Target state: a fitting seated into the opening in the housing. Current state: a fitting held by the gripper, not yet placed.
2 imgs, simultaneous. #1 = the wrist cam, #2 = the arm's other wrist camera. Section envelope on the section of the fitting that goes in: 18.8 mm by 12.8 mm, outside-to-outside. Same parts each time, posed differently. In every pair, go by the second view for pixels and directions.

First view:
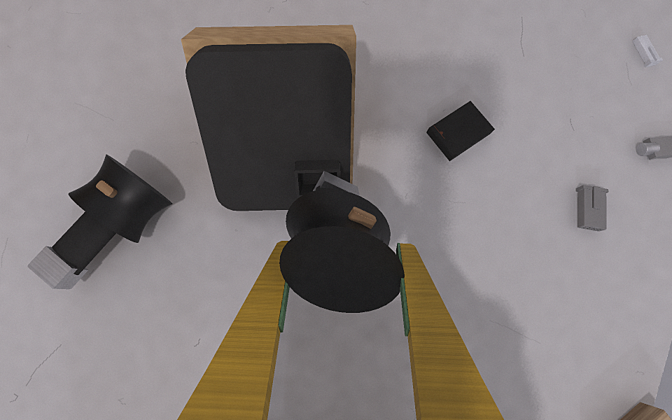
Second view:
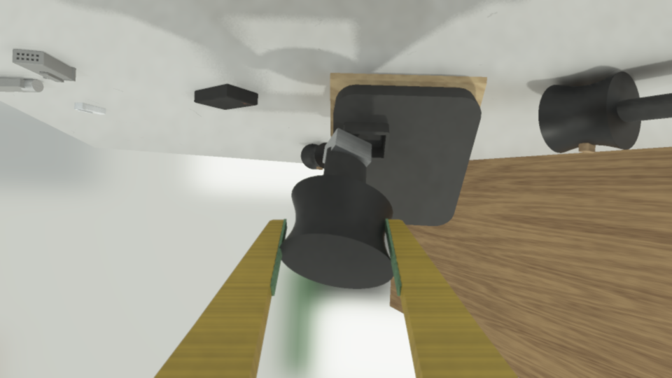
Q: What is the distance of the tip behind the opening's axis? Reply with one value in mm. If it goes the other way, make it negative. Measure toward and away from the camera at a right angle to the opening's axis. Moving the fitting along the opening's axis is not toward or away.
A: -1.8
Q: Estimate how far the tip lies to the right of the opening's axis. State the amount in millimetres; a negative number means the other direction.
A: -8.5
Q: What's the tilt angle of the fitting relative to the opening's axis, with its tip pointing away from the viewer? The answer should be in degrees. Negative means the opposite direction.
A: -9

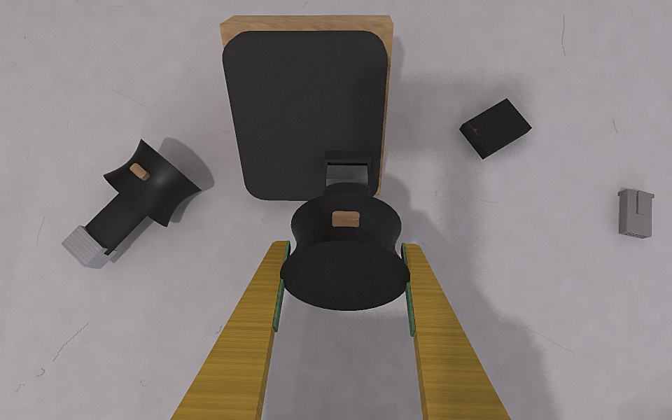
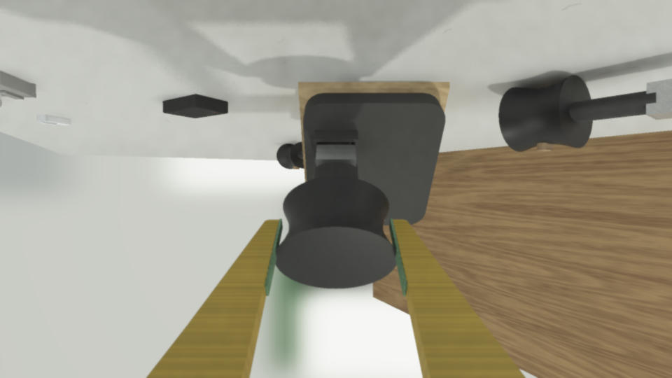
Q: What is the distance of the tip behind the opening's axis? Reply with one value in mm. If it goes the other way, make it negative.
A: 0.0
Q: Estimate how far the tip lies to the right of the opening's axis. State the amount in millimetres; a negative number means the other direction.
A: 0.0
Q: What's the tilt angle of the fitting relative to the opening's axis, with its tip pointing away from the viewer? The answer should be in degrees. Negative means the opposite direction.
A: 0

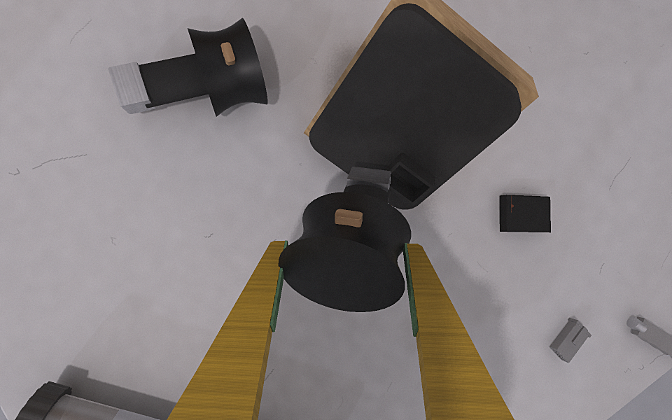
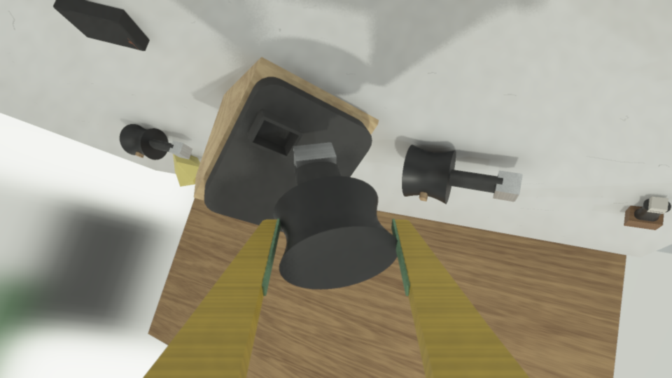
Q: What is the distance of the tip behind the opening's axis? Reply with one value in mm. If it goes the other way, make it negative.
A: 9.4
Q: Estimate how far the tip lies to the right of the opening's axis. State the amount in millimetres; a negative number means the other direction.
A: 14.9
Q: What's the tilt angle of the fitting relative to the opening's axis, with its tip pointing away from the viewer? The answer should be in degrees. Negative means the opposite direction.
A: -4

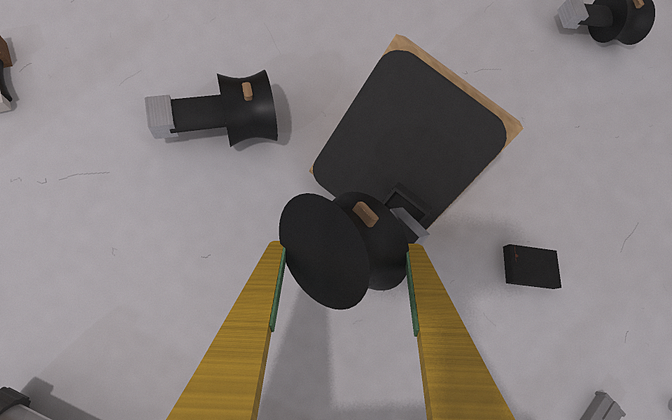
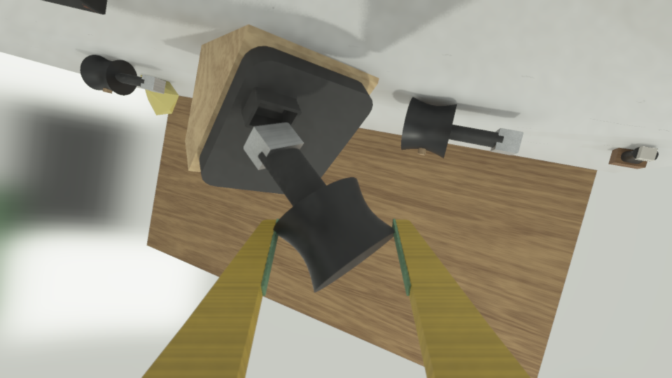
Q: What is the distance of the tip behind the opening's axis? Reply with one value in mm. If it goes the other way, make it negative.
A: -4.2
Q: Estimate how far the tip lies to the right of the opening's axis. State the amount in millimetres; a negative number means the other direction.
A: -5.6
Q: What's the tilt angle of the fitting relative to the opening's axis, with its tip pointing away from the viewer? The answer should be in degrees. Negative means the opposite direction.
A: -16

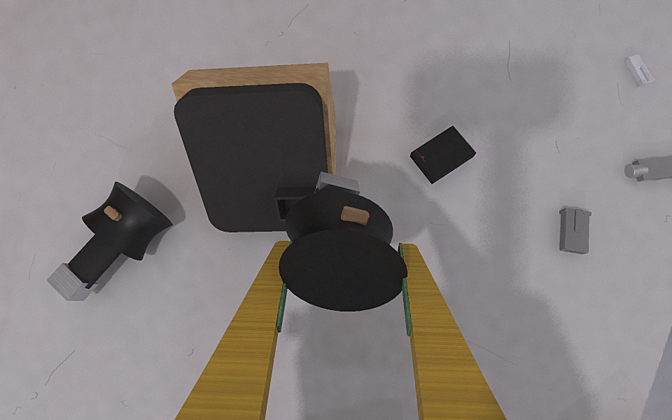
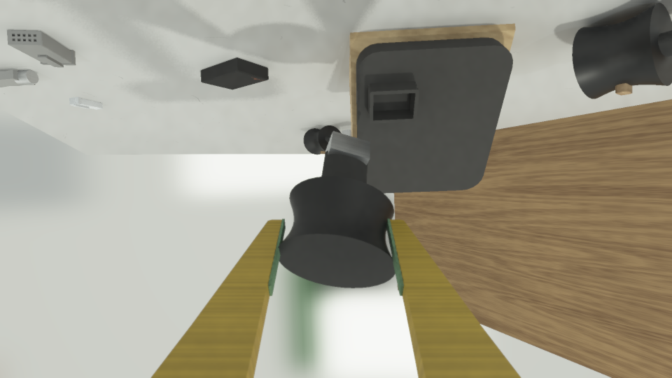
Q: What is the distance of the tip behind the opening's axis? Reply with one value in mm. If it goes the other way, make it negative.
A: 13.7
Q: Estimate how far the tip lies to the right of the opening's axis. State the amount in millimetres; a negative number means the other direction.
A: -24.4
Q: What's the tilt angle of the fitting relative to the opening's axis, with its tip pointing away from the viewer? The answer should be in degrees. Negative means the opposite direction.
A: -6
